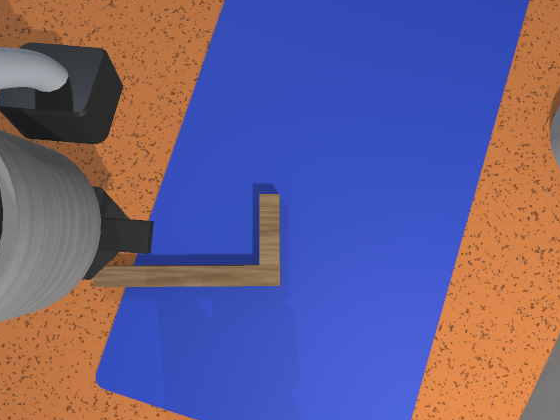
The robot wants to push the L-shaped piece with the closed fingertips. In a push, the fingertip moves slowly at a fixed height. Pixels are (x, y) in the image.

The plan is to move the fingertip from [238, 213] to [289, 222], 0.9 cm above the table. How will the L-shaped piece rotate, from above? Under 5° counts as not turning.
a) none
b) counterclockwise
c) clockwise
c
